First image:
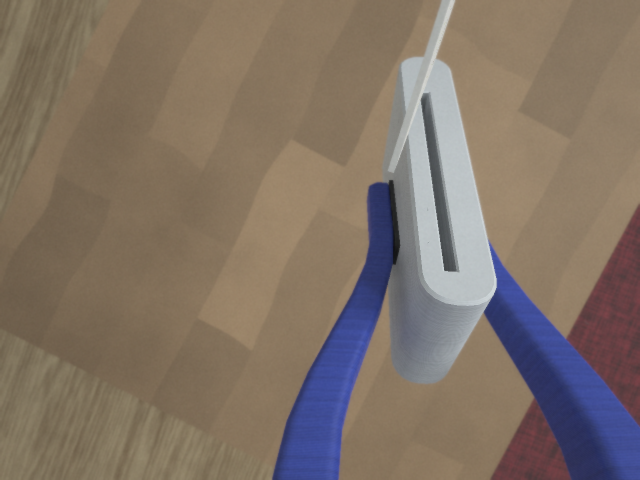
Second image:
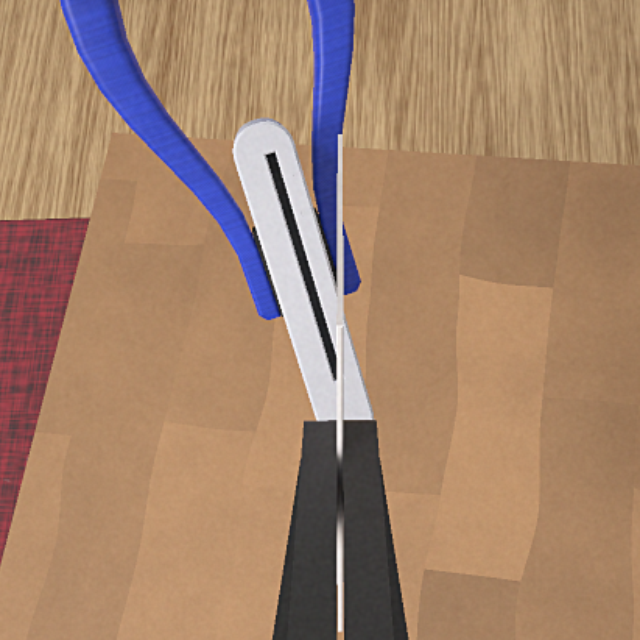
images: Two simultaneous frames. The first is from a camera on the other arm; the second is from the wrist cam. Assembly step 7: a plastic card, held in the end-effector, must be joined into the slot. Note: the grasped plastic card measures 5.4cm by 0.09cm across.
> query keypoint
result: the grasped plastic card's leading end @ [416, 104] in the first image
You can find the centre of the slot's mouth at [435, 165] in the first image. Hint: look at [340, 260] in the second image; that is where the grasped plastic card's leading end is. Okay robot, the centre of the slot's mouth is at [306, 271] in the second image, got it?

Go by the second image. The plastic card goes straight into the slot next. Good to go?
Not yet. Swing the plastic card's rear end 5 degrees right and 14 degrees up in the image, pivoting on its tip. Roll it 16 degrees counterclockwise, as seen from its rear end. Move the plastic card 6.5 mm left and 5.4 mm down in the image. Then guide it straight in.

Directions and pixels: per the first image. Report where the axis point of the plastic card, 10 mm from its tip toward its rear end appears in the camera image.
[434, 50]

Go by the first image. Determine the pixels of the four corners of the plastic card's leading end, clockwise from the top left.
[429, 64], [433, 65], [395, 169], [389, 167]

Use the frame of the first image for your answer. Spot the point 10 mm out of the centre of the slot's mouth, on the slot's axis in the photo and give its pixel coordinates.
[445, 129]

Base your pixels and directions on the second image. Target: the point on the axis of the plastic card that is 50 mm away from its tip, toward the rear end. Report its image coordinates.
[340, 373]

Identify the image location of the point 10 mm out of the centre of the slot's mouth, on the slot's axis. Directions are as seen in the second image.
[308, 279]

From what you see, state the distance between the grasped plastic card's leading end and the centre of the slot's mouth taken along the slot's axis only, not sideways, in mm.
17.9 mm

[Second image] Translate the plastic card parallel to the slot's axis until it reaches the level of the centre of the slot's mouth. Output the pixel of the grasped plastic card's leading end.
[333, 247]

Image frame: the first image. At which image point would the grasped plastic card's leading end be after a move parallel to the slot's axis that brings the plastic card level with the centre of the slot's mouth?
[401, 175]

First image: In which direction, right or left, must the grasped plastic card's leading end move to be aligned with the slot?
right

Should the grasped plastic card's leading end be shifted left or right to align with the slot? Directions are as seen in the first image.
right
